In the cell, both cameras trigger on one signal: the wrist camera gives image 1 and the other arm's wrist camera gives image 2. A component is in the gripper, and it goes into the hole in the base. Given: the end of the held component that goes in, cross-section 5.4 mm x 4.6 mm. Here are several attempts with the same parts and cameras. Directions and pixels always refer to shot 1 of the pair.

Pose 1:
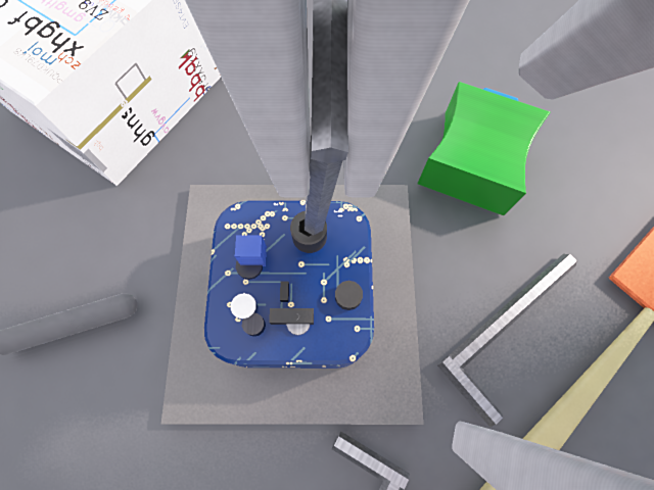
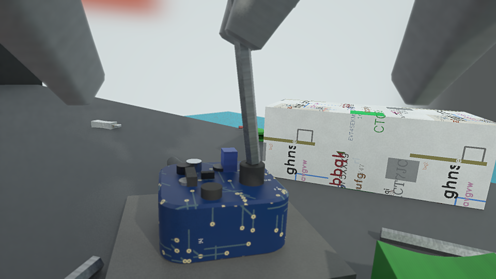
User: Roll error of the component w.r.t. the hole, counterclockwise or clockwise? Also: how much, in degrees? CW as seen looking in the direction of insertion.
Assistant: counterclockwise, 0.1 degrees

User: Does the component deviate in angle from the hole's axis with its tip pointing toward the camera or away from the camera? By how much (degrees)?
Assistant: away, 9.7 degrees

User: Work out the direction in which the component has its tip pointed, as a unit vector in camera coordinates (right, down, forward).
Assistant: [-0.07, 0.17, 0.98]

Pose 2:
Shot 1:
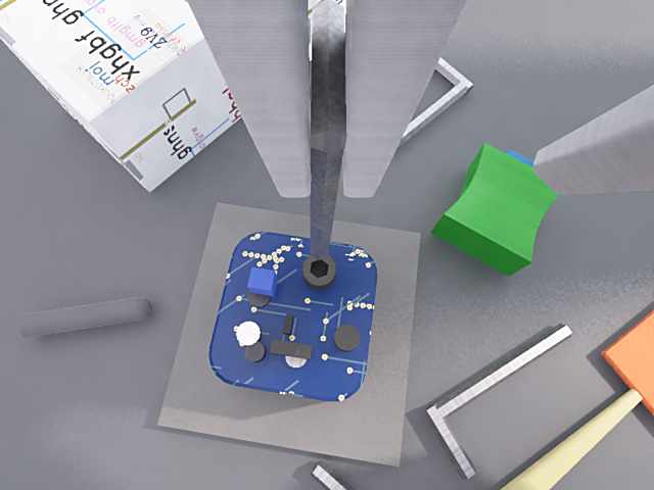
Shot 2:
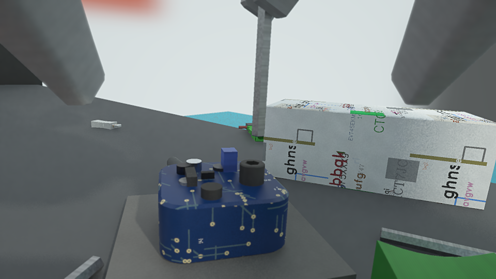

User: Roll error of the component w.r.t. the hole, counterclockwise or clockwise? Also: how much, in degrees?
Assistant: counterclockwise, 9.0 degrees

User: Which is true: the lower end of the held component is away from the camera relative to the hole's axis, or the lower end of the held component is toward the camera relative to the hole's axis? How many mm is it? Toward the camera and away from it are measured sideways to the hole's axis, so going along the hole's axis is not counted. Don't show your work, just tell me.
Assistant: away, 1.8 mm

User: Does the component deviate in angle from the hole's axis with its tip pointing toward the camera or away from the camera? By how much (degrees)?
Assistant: away, 0.2 degrees

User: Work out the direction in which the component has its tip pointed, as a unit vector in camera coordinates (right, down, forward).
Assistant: [-0.04, 0.32, 0.95]

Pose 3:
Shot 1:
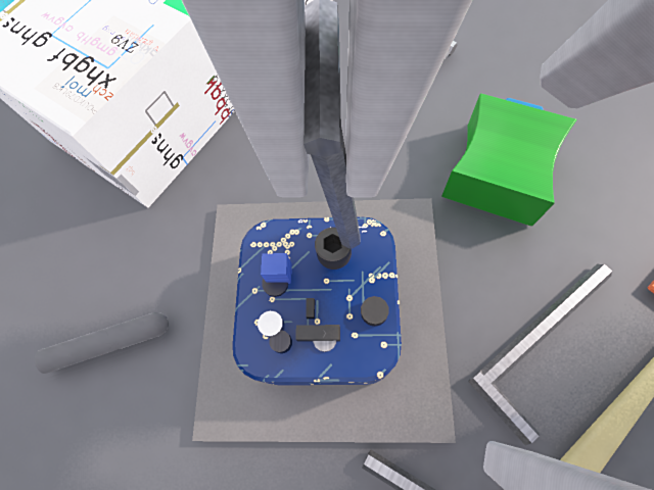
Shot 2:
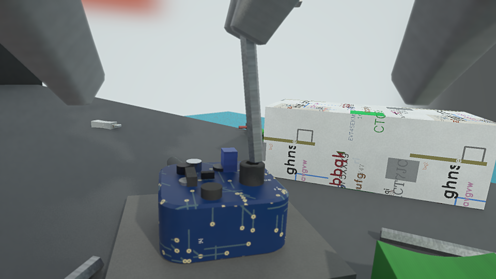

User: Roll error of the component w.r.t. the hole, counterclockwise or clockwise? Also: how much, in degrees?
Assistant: 0.0 degrees

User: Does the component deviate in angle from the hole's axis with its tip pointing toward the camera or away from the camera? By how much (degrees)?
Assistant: away, 5.8 degrees

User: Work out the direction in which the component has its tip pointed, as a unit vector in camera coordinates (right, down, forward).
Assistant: [0.12, 0.26, 0.96]

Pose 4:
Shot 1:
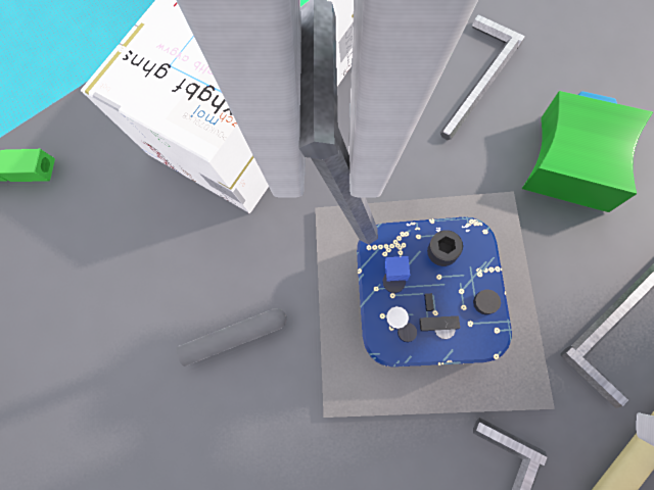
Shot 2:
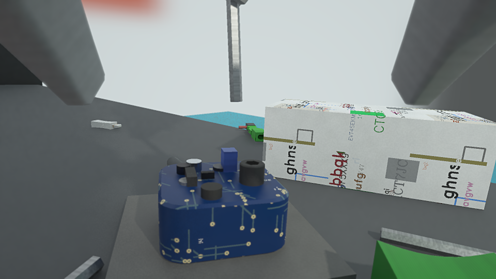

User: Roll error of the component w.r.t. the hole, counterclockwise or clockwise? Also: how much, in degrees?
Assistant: clockwise, 2.5 degrees

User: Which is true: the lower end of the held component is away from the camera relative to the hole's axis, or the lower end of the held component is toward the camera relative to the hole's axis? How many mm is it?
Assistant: toward, 9.5 mm

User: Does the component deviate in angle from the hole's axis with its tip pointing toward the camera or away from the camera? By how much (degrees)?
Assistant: away, 4.8 degrees

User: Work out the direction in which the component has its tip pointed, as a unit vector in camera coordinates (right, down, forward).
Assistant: [0.22, 0.23, 0.95]

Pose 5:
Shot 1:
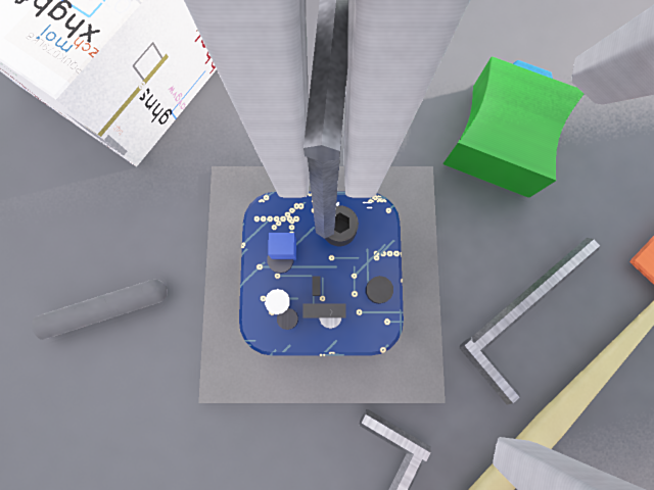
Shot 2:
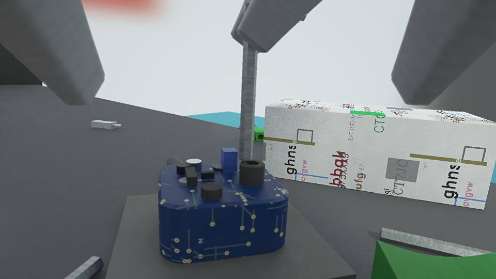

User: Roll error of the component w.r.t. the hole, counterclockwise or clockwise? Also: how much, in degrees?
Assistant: clockwise, 5.3 degrees

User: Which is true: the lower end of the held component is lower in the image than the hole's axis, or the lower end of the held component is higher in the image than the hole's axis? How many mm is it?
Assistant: lower, 1.6 mm

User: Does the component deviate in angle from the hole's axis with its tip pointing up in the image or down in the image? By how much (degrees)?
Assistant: 0.0 degrees

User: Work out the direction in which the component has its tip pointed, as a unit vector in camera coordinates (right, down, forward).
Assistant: [0.00, 0.19, 0.98]
